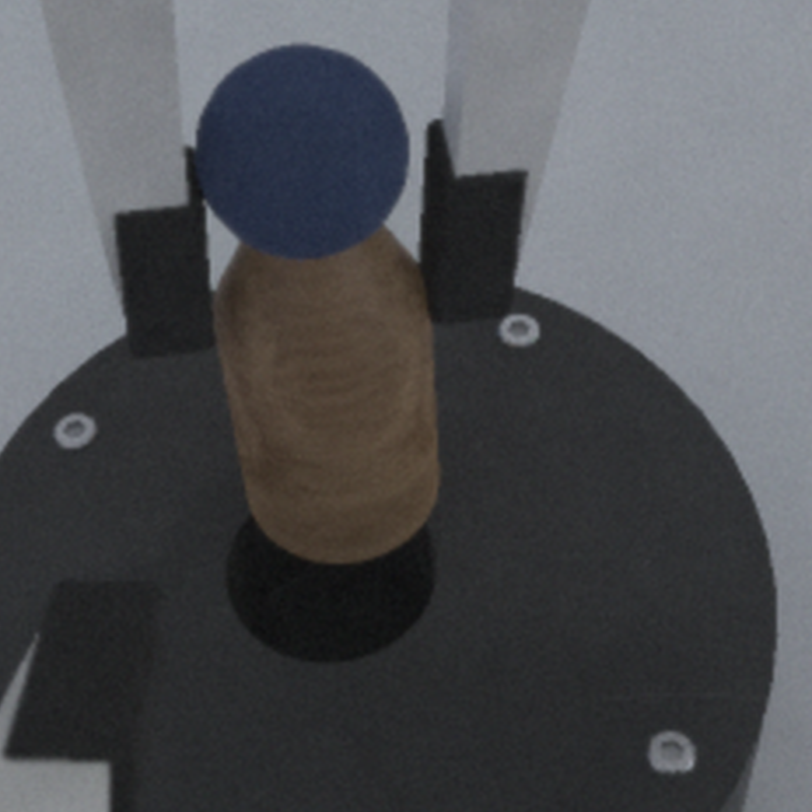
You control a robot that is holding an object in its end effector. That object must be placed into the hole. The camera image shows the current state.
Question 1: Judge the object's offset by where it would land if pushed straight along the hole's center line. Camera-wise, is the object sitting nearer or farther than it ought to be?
farther
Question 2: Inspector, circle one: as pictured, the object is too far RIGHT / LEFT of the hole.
Right
